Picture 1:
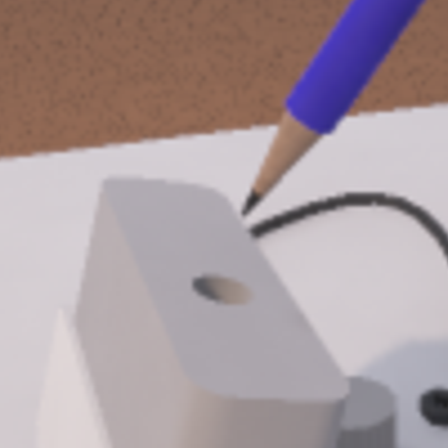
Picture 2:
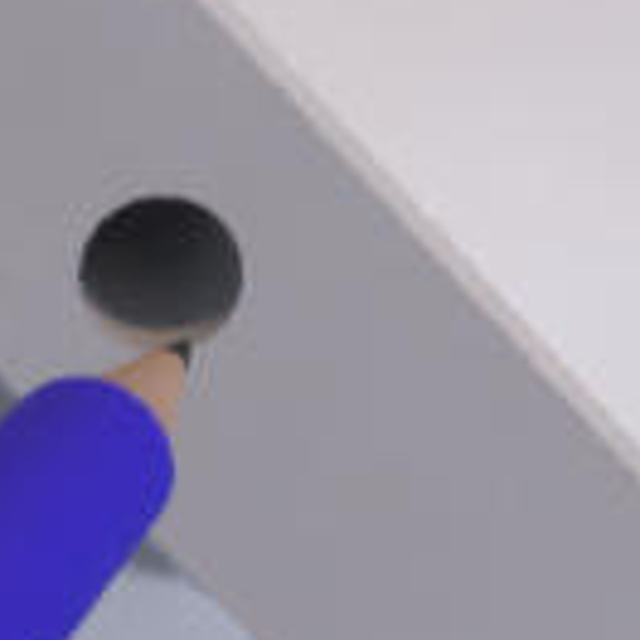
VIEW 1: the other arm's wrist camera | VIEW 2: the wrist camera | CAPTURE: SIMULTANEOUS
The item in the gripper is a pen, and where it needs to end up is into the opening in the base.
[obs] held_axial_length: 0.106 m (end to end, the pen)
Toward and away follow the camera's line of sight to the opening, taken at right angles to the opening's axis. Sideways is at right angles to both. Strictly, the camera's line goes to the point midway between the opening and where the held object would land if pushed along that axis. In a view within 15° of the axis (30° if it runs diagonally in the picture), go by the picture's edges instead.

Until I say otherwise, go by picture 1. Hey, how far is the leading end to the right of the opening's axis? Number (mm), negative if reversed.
0.4
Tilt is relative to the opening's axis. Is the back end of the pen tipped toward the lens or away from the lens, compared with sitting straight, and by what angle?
Toward the lens, 8°
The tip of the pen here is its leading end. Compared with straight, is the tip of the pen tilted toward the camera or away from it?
The tip is tilted 8° away from the camera.
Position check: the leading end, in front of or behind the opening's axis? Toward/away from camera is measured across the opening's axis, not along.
Behind
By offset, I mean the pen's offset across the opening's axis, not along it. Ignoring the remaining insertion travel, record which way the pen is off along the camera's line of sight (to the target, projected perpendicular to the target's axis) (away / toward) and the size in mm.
Away, 0.7 mm
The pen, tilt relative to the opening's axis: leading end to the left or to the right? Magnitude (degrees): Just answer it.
Left, 19 degrees
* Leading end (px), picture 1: [242, 214]
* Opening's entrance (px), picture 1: [223, 289]
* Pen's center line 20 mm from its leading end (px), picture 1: [298, 133]
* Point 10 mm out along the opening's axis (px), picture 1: [234, 241]
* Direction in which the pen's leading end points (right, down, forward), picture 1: [-0.52, 0.79, 0.33]
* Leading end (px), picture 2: [185, 346]
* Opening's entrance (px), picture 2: [160, 275]
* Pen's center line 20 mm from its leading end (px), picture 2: [104, 440]
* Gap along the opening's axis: 15.3 mm
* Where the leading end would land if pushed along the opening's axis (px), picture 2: [159, 285]
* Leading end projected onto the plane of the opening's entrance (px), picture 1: [225, 288]
